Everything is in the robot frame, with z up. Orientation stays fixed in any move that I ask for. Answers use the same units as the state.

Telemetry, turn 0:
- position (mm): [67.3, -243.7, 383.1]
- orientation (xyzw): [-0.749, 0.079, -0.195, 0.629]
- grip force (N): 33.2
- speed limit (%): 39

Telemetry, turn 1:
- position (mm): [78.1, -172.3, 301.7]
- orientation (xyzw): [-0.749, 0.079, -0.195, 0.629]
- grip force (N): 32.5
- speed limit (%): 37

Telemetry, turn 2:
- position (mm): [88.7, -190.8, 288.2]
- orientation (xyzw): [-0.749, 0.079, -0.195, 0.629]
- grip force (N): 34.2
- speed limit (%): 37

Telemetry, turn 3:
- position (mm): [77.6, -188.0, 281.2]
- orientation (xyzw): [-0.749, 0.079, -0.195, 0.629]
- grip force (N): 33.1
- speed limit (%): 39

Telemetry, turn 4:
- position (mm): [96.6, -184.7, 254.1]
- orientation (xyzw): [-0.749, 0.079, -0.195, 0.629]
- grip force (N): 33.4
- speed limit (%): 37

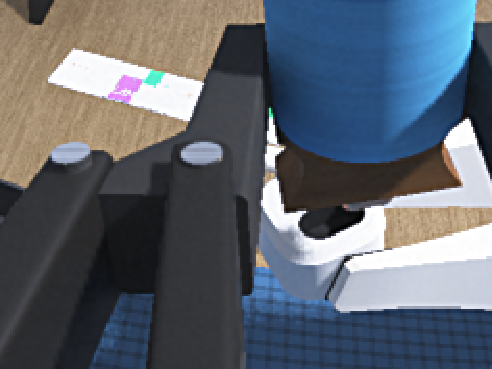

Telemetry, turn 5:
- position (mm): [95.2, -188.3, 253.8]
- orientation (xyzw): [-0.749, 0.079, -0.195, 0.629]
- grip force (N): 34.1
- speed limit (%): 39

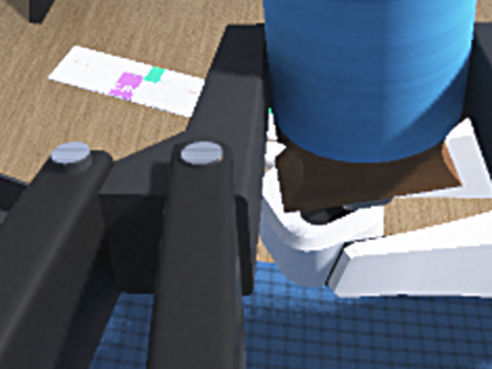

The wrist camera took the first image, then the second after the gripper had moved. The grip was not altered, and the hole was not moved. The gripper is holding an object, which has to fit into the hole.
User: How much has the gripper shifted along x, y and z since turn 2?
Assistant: [6.5, 2.5, -34.4]
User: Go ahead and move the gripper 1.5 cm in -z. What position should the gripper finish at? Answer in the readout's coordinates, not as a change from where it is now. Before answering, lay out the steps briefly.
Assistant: Now at [95.2, -188.3, 253.8]
Move by [0.0, 0.0, -15.0]
x: 95.2 + 0.0 = 95.2
y: -188.3 + 0.0 = -188.3
z: 253.8 - 15.0 = 238.8
Answer: [95.2, -188.3, 238.8]
